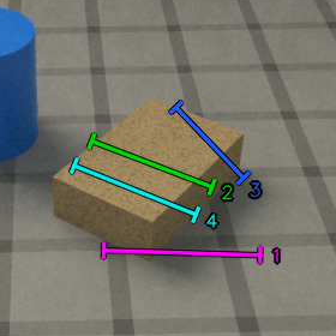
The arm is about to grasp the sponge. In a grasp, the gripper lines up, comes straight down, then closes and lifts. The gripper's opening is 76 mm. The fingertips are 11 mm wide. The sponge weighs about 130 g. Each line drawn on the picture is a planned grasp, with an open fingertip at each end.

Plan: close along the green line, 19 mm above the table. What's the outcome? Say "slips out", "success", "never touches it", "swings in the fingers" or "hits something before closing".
success
